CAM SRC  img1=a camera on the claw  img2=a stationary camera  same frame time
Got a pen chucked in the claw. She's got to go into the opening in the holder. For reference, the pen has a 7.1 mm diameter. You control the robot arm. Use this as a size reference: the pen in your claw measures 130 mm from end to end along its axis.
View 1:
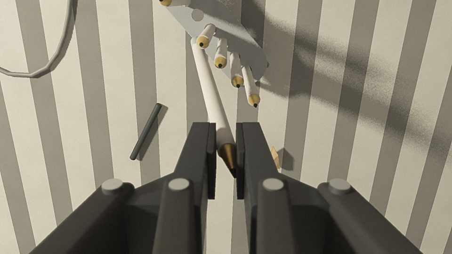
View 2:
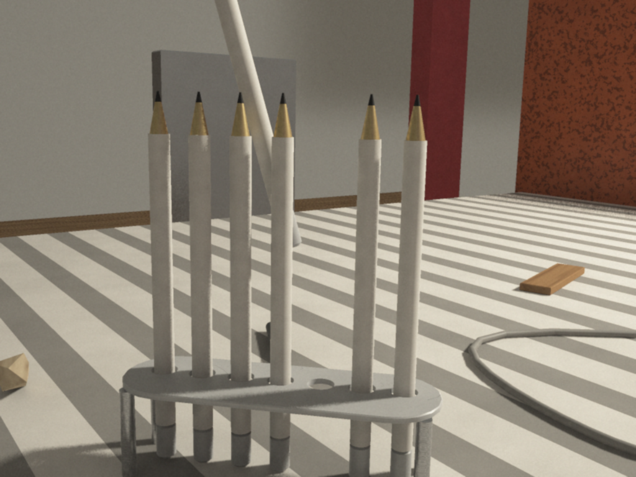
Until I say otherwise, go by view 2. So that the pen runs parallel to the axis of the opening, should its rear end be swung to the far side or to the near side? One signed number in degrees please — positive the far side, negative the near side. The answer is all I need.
-4

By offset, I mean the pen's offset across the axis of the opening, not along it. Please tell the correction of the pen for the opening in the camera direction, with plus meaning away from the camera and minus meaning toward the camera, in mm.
-10 mm

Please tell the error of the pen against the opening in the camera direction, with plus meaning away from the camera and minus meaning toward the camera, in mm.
+10 mm

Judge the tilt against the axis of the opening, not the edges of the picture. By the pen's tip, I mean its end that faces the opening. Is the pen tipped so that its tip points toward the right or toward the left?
Its tip points toward the right.

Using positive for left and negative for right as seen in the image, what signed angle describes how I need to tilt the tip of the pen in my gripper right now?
16°

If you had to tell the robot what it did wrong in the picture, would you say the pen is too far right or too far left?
I'd say it's too far left.
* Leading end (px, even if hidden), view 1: [196, 41]
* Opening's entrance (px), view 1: [197, 15]
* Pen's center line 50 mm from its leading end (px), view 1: [205, 73]
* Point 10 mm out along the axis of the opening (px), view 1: [196, 15]
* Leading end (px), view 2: [292, 246]
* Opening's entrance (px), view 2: [320, 383]
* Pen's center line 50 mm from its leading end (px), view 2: [253, 103]
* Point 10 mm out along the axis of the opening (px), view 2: [321, 356]
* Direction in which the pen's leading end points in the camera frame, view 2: [0.26, 0.96, 0.11]
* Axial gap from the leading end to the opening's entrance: 46 mm
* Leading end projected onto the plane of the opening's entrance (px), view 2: [290, 372]
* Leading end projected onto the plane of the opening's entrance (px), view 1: [201, 34]

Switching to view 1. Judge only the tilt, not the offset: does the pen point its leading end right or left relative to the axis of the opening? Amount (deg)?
Left, 10 deg
